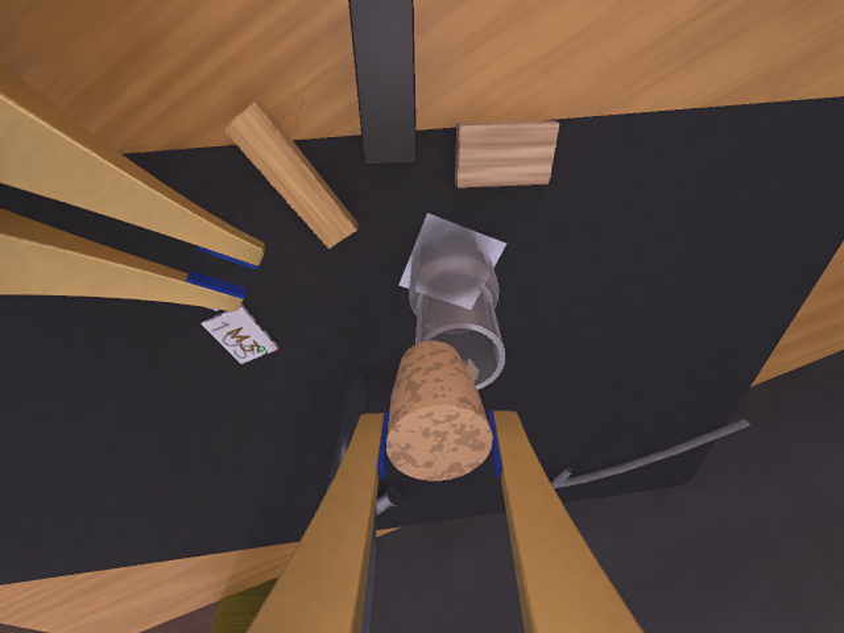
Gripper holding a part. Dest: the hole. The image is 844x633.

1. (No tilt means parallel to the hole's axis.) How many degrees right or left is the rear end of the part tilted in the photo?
4° right.
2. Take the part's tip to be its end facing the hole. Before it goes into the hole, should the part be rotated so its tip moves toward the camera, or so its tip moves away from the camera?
It should be rotated so its tip moves toward the camera.
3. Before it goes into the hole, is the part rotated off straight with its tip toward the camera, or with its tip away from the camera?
It's rotated with its tip away from the camera.
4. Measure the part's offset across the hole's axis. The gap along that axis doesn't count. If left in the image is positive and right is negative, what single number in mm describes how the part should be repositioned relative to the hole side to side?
-9.9 mm
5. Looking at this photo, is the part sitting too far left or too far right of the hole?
It's sitting too far left.
